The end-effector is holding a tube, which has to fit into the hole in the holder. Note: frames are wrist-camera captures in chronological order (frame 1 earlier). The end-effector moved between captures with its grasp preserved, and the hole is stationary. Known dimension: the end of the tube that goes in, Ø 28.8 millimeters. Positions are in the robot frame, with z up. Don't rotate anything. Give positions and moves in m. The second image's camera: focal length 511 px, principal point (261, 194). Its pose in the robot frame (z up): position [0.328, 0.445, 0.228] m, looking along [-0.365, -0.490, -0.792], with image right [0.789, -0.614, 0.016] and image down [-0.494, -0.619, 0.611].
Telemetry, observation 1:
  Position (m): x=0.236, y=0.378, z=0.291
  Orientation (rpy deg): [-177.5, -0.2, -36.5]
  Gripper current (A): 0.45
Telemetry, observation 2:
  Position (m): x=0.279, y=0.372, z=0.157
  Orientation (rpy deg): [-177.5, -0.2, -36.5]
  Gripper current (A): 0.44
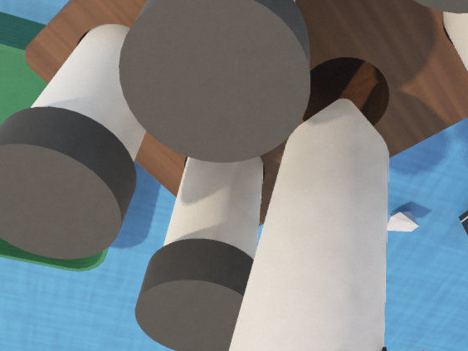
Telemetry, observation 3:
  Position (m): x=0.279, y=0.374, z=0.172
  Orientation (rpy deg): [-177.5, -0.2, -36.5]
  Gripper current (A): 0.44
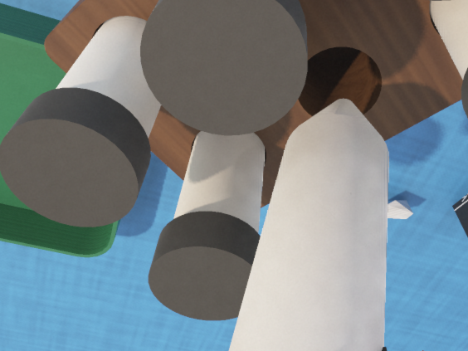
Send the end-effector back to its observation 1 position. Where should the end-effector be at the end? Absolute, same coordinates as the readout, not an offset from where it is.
x=0.236, y=0.378, z=0.291
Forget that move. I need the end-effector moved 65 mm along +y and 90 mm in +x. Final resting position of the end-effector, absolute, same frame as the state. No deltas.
x=0.369, y=0.439, z=0.172
